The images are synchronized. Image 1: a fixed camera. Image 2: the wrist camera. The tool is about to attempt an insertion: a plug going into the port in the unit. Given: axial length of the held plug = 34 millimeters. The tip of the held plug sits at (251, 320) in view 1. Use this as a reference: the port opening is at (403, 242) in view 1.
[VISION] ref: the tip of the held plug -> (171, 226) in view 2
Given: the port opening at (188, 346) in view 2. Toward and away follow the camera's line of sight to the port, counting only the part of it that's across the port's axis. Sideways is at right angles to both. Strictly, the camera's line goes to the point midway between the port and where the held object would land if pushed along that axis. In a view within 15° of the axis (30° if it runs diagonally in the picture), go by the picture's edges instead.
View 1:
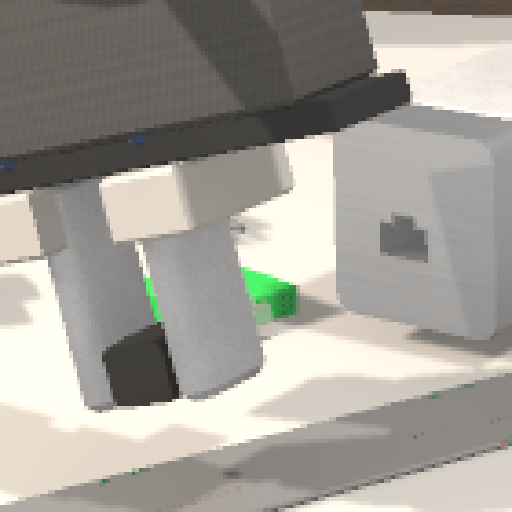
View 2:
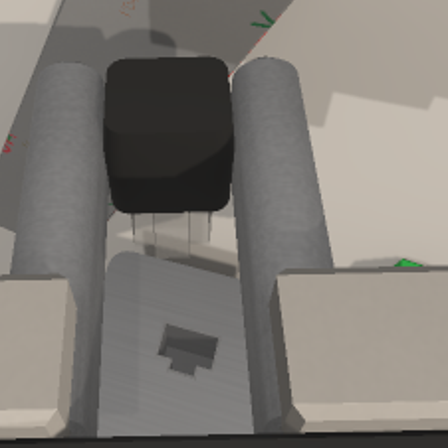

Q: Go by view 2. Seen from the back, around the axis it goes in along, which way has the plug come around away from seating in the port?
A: Counterclockwise

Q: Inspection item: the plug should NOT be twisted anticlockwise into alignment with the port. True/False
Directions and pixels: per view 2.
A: True
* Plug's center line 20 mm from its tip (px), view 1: (185, 352)
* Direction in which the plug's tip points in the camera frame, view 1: [0.55, -0.13, 0.83]
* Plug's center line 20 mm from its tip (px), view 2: (169, 155)
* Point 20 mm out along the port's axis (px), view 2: (189, 312)
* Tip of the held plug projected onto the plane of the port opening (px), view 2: (174, 344)
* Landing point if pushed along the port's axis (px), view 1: (415, 242)
